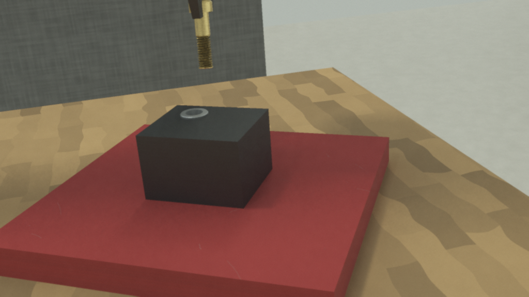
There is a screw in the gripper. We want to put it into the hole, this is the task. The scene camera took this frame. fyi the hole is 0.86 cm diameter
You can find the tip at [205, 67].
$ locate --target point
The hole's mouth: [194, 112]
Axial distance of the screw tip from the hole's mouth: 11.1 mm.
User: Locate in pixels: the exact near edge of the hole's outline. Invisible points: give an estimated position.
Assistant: [194, 115]
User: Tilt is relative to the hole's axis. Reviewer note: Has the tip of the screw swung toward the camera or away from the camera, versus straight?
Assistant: The tip has swung 7° toward the camera.
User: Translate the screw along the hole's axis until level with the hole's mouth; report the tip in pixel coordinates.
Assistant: [208, 87]
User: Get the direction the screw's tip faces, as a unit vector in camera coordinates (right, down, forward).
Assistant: [0.06, 0.96, 0.27]
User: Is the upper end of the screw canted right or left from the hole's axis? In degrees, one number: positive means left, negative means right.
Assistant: -1
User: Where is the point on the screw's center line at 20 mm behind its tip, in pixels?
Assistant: [202, 30]
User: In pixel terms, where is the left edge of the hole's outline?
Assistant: [185, 113]
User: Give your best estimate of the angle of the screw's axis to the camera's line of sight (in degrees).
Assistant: 83 degrees
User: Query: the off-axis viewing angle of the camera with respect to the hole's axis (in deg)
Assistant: 72 degrees
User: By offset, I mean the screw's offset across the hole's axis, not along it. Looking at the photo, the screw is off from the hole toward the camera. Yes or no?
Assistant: No
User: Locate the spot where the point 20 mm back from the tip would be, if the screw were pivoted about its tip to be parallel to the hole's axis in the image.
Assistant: [202, 30]
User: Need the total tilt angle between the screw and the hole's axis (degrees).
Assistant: 7 degrees
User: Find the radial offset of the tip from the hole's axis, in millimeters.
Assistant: 41.4 mm
